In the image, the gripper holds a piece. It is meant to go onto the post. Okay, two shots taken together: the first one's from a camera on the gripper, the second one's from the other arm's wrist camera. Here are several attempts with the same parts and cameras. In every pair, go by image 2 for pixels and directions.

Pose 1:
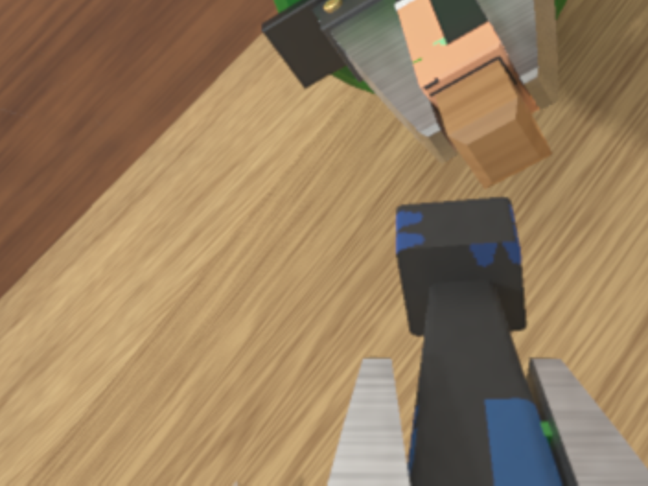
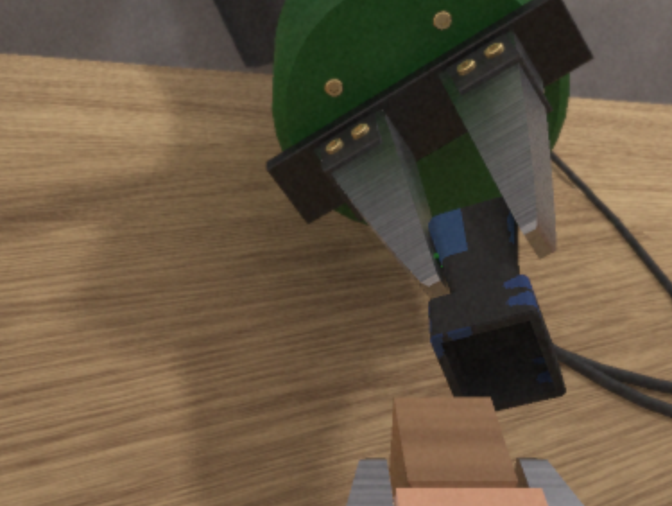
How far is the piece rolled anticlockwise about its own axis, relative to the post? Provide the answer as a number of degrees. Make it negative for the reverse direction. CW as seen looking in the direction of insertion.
-23
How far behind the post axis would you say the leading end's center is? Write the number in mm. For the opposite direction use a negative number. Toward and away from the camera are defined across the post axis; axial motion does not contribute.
5
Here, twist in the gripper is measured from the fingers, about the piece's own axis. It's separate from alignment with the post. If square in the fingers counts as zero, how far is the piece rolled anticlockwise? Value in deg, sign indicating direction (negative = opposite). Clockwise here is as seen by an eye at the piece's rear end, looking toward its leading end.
11
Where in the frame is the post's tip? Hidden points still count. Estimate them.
(436,424)

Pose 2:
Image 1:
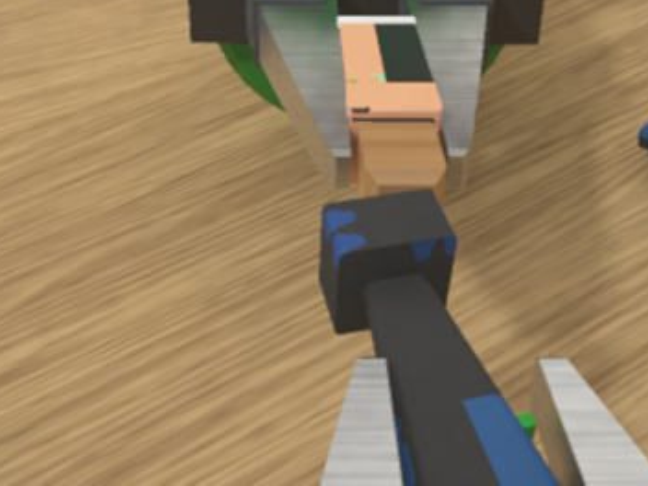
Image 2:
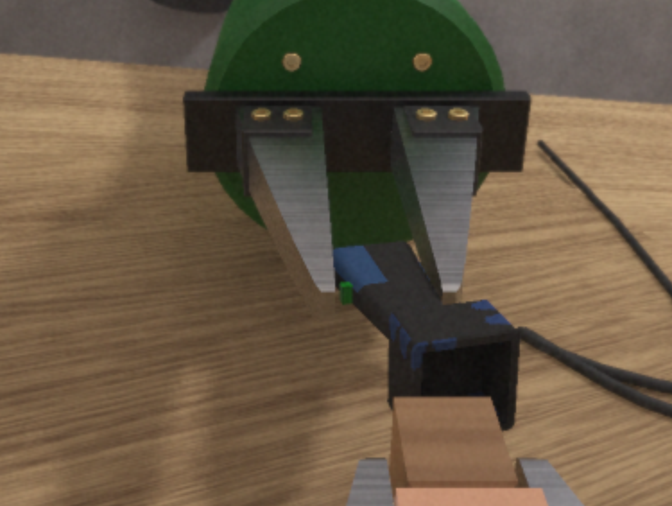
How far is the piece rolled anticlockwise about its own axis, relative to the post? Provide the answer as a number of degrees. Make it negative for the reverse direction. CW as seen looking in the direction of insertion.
0
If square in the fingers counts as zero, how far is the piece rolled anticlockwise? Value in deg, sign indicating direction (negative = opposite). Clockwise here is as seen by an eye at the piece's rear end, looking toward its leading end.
-1
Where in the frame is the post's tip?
(436,424)

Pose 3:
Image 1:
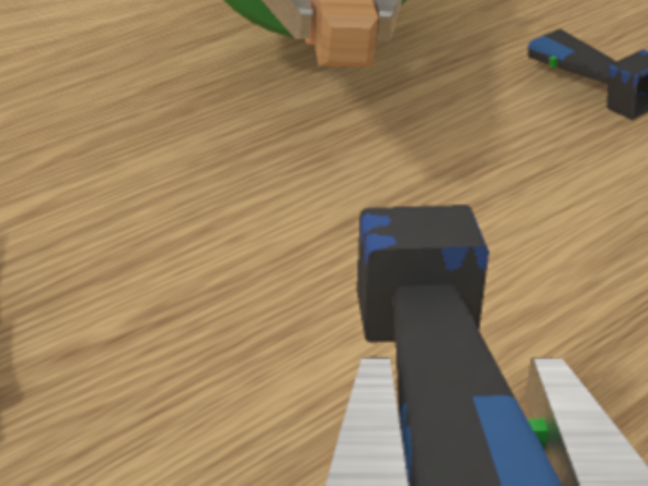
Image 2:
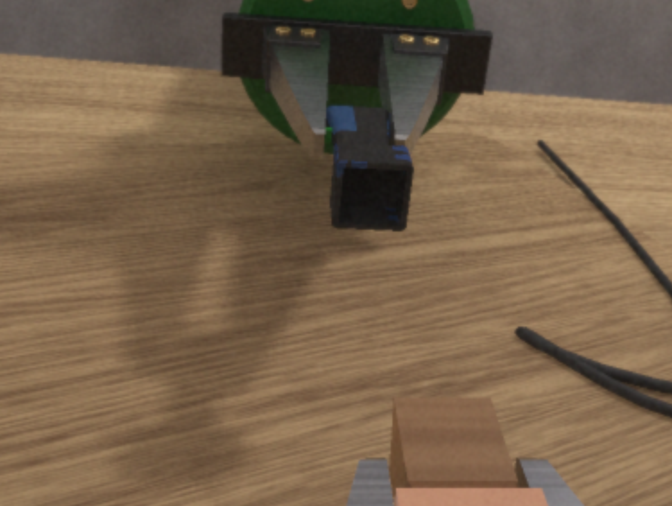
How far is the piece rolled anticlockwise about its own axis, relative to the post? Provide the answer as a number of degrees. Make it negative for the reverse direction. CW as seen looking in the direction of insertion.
3
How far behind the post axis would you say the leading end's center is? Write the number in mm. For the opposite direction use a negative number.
1
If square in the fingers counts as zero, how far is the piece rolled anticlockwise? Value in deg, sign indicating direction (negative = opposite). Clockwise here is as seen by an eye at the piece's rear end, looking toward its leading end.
0
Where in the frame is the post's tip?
(436,424)

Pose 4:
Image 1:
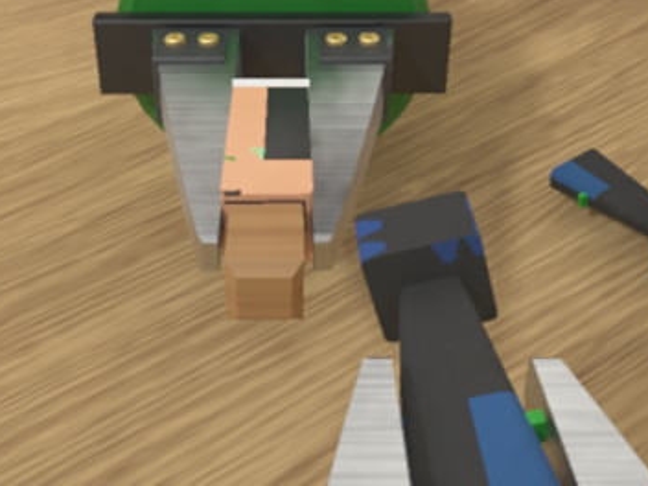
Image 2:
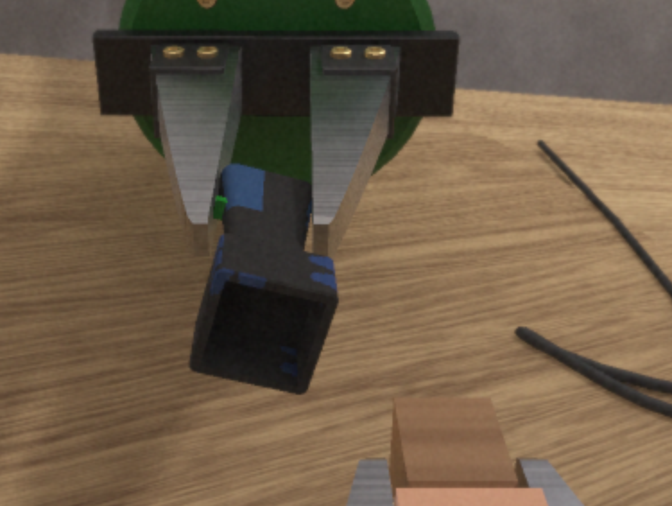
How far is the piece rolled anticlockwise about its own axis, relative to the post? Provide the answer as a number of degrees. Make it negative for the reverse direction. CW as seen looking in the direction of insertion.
16
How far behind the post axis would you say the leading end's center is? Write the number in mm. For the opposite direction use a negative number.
-16
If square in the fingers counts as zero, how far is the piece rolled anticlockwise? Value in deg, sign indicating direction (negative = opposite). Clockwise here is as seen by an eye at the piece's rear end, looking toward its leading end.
16
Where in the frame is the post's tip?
(436,424)

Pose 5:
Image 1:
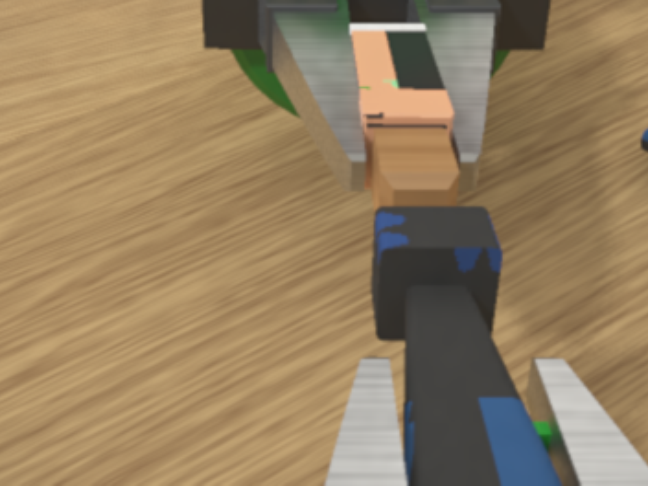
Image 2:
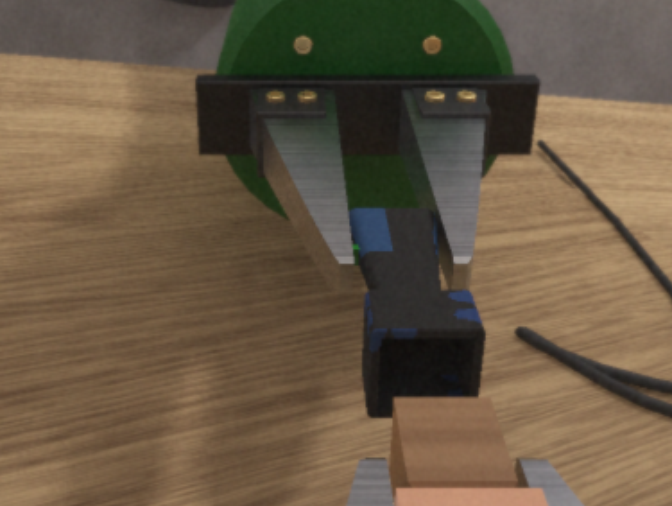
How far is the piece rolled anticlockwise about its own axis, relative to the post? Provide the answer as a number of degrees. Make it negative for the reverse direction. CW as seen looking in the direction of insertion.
0
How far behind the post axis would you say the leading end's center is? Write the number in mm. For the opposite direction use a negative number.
0
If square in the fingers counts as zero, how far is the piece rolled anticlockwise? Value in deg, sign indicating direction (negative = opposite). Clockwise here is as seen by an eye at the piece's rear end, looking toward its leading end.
0
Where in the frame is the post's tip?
(436,424)
